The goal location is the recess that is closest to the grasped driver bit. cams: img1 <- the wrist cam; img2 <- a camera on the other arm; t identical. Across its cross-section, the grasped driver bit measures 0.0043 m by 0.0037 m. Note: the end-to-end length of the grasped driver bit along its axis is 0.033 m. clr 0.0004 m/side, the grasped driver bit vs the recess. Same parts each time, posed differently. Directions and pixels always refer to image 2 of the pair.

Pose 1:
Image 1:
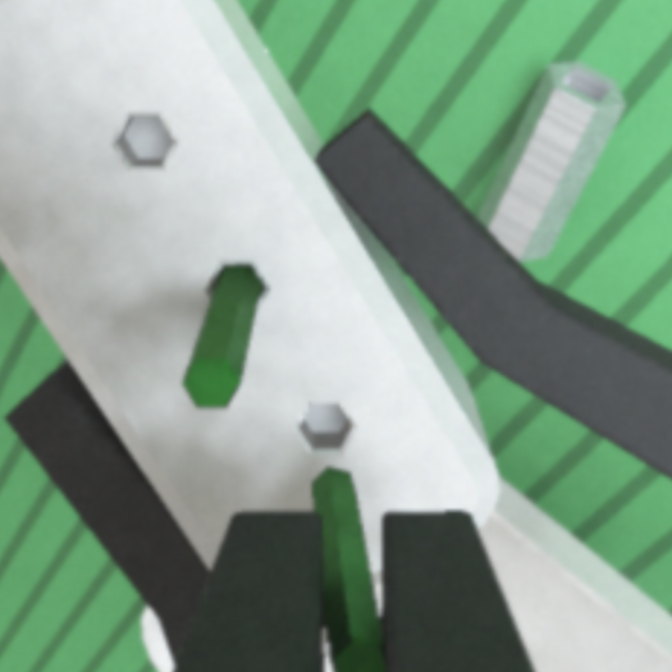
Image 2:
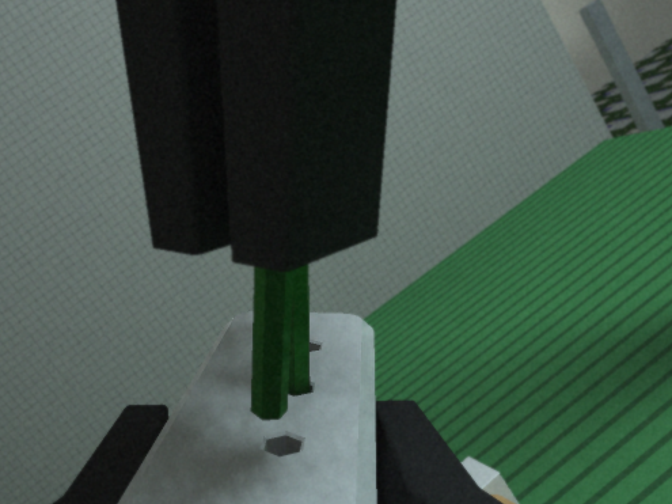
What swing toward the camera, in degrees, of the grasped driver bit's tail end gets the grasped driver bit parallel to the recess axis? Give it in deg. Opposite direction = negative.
-1
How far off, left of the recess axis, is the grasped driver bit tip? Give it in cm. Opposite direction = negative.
0.16
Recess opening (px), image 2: (282, 443)
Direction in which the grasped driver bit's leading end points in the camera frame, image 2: [-0.03, 0.95, 0.32]

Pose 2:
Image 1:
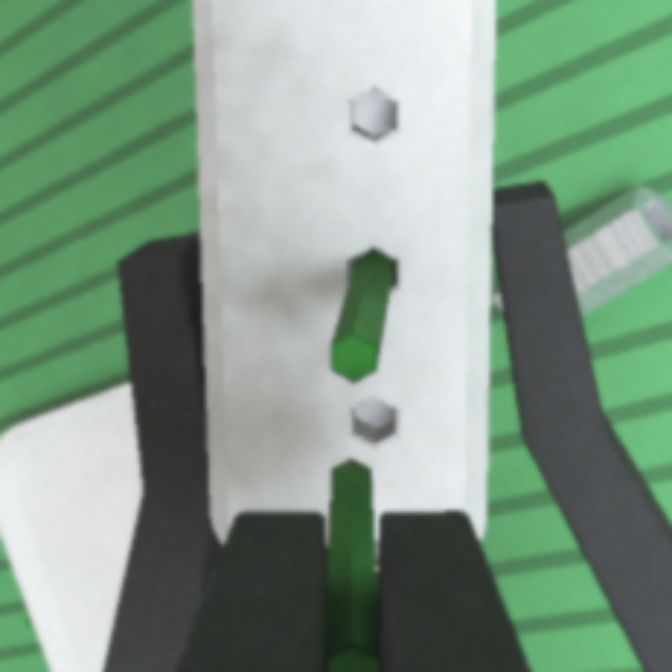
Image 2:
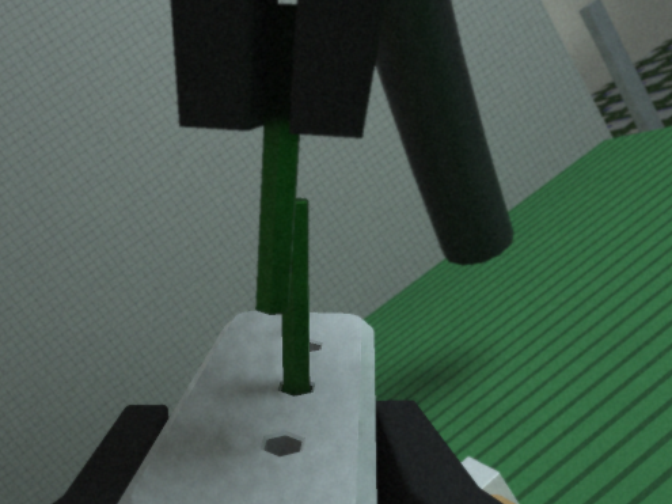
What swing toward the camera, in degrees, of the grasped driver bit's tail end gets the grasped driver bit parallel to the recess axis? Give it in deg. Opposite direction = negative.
0
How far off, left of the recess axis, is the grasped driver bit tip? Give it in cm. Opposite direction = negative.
0.09
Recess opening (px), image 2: (282, 443)
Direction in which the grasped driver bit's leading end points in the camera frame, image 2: [-0.05, 0.95, 0.32]
